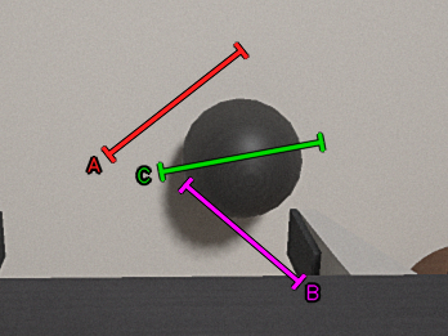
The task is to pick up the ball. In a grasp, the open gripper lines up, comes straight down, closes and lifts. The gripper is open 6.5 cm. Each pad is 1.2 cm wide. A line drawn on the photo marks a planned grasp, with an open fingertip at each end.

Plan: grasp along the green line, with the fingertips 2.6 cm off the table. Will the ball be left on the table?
No.
